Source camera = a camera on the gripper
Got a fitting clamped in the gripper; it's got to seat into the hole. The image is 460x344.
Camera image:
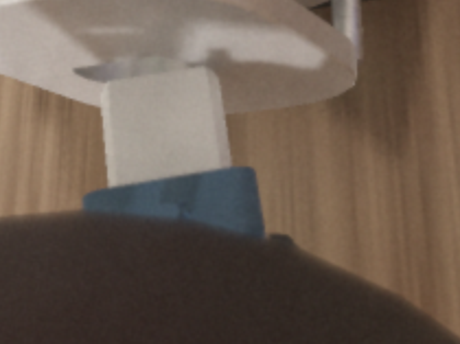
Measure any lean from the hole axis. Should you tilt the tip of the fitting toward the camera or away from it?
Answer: toward

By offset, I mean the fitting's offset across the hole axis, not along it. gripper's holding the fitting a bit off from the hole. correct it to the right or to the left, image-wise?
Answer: to the left

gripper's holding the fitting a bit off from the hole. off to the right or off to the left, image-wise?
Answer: to the right

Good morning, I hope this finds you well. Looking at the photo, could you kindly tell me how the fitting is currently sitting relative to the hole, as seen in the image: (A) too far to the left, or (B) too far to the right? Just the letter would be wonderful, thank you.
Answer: B

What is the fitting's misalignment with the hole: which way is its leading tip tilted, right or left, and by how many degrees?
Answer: Left, 9 degrees

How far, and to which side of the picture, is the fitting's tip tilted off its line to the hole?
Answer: 9° to the left

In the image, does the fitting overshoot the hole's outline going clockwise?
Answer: Yes.
